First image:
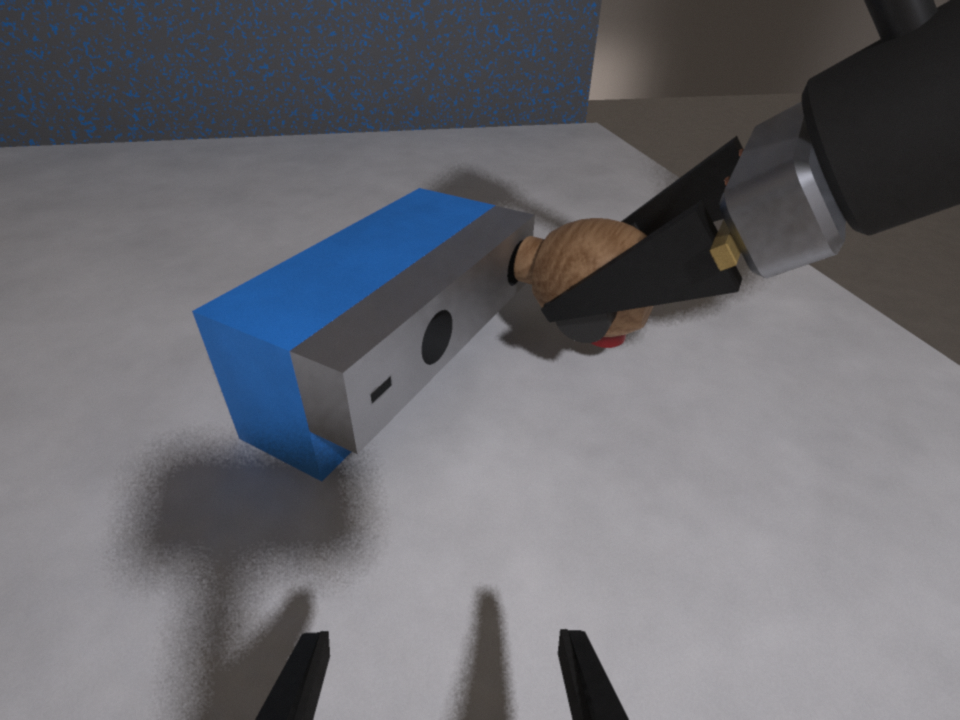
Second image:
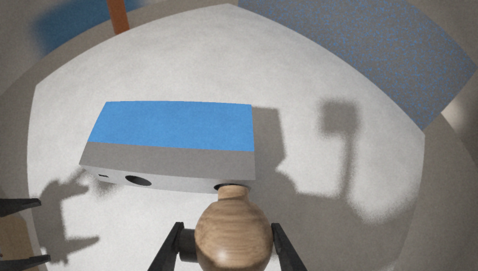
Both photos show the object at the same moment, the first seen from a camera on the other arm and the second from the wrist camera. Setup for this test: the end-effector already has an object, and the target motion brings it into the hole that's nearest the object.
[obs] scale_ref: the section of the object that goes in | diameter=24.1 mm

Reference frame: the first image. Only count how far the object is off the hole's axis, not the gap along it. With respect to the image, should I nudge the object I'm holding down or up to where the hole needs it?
down

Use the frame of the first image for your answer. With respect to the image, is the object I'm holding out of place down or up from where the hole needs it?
up

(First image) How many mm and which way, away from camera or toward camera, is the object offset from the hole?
2.1 mm away from the camera.

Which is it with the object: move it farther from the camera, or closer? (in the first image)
Move it closer to the camera, 2.1 mm.
